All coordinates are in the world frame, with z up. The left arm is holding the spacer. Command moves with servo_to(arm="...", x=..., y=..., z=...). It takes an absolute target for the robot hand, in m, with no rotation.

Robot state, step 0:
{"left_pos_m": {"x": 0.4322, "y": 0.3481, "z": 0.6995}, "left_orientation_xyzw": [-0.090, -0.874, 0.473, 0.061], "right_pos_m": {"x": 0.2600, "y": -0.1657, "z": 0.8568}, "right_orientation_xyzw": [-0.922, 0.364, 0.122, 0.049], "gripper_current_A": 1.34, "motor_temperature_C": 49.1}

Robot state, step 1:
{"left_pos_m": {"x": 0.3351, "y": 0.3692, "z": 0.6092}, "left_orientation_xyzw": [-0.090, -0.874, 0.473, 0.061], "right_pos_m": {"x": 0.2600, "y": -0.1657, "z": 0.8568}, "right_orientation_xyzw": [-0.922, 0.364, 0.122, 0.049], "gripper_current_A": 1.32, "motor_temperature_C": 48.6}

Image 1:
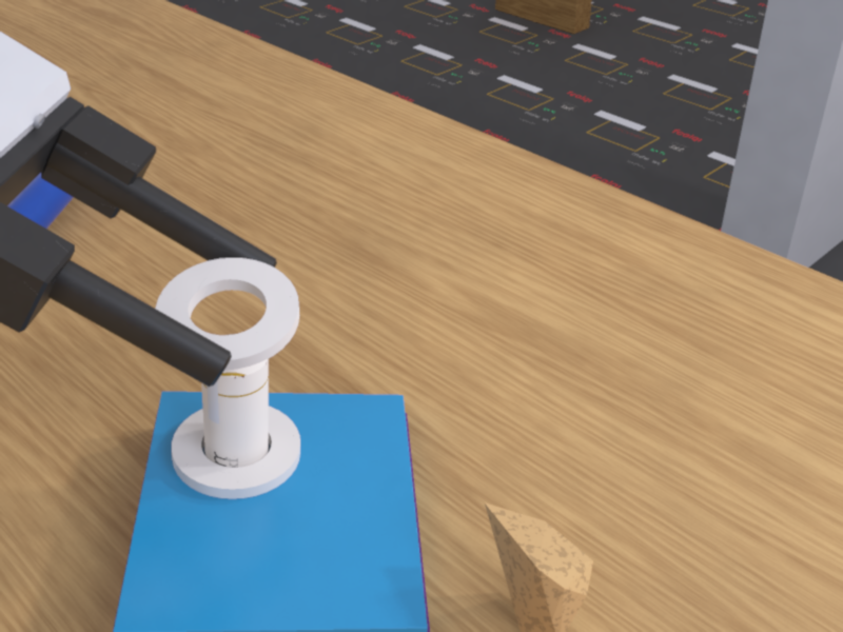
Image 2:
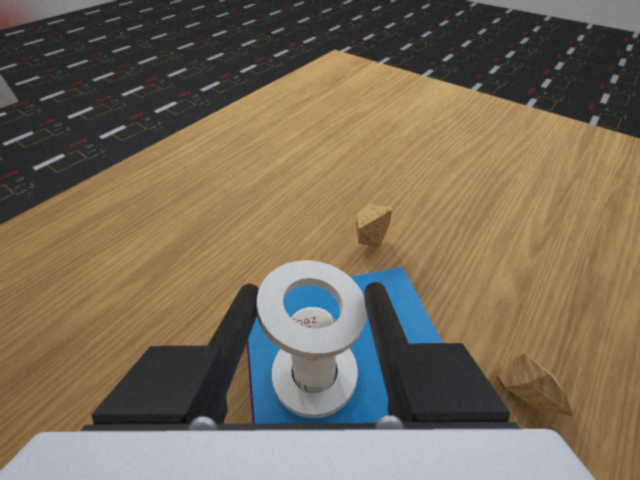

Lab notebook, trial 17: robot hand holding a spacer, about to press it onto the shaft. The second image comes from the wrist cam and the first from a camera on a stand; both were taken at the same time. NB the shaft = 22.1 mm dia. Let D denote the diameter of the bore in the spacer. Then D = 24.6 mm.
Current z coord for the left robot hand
0.6092 m
